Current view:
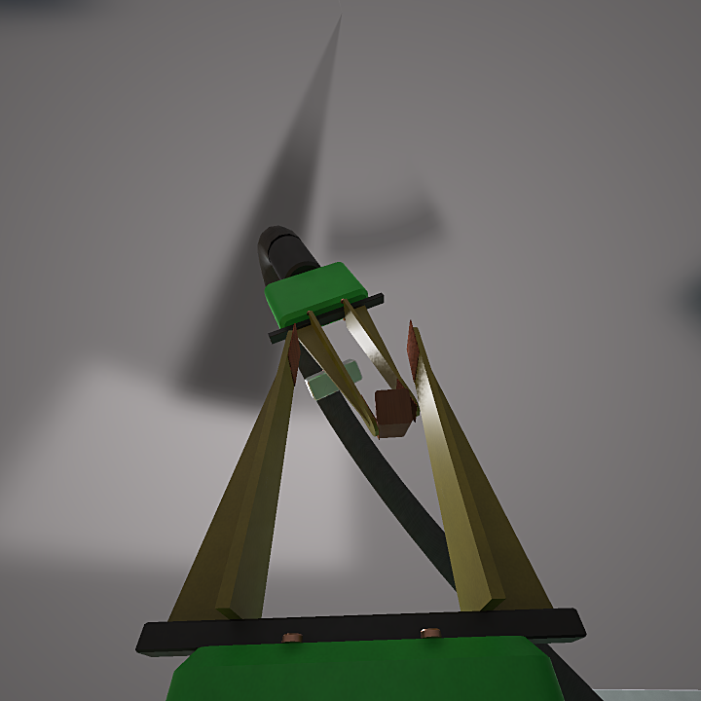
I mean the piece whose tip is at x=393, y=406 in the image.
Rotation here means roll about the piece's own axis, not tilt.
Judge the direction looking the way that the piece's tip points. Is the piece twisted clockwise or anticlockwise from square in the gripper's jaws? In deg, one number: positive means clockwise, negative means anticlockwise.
-22
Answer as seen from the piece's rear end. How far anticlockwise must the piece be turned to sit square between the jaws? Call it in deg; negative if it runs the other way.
-22
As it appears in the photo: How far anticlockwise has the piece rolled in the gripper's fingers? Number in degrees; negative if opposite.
-22
